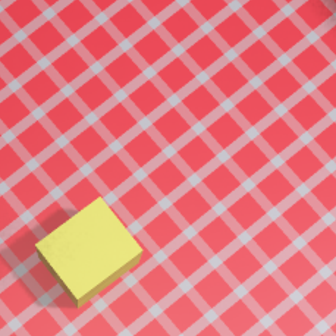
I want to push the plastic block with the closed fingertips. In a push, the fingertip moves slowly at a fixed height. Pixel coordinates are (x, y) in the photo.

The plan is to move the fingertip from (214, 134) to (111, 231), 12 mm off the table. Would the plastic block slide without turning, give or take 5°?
Yes.
